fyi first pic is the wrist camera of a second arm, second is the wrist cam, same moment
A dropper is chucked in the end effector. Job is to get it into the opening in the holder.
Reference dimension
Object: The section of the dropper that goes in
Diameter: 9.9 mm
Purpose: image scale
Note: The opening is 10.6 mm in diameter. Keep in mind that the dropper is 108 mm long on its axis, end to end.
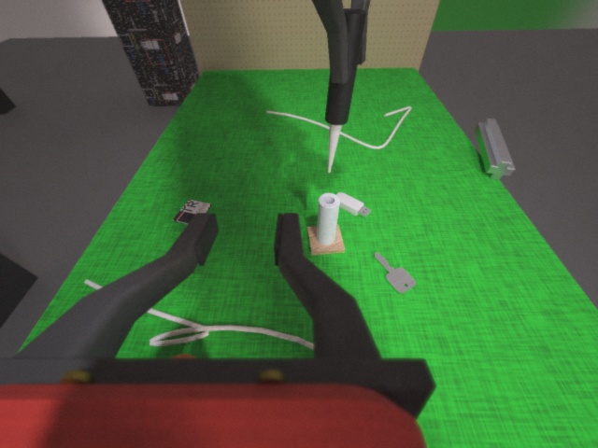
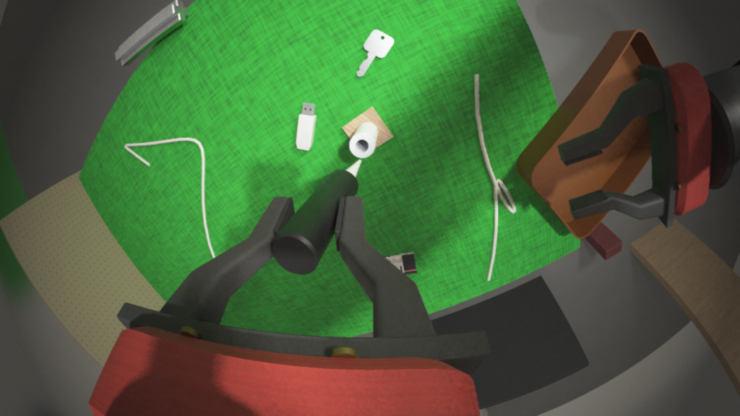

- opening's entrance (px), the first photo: (329, 200)
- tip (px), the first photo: (328, 171)
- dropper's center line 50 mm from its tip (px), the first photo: (337, 112)
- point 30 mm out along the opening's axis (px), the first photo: (331, 175)
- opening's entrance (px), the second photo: (362, 145)
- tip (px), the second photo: (359, 161)
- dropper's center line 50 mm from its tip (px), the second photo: (339, 188)
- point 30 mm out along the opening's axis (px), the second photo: (358, 156)
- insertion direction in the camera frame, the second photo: [0.06, -0.45, 0.89]
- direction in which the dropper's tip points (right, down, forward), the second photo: [0.17, -0.44, 0.88]
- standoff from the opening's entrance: 34.1 mm
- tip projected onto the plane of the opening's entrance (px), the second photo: (364, 148)
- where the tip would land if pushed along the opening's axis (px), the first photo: (326, 200)
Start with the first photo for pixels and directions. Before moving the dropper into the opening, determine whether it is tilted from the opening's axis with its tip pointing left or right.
left
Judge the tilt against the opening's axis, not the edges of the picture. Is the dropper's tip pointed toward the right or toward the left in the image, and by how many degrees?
Toward the left, 3°
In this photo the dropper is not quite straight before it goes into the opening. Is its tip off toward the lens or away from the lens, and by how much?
Toward the lens, 6°
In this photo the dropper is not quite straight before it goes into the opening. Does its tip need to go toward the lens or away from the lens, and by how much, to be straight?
Away from the lens, 6°
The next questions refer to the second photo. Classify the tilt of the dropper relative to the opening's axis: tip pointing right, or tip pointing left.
right
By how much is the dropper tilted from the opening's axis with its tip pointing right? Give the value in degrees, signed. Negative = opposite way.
6
